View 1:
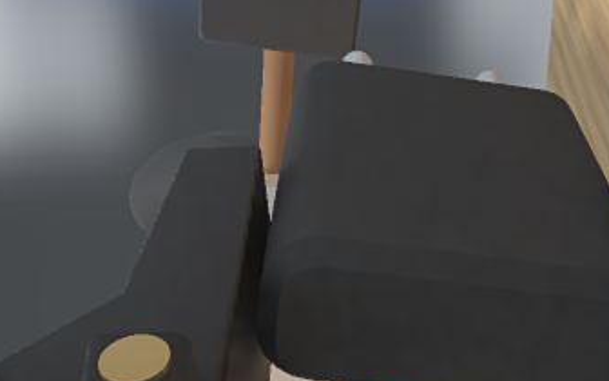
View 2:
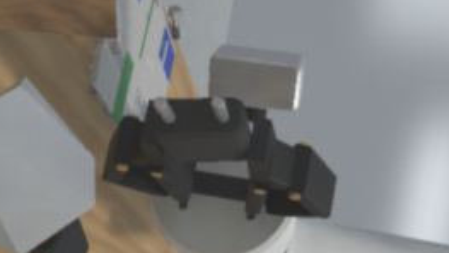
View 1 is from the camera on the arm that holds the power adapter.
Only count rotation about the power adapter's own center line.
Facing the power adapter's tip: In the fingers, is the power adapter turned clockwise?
no
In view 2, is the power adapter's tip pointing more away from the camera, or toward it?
toward
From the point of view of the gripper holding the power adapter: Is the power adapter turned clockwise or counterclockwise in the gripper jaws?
clockwise
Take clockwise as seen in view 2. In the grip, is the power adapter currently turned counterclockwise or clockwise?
counterclockwise
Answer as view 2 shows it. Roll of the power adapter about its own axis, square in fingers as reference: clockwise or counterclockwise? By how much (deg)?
counterclockwise, 10°
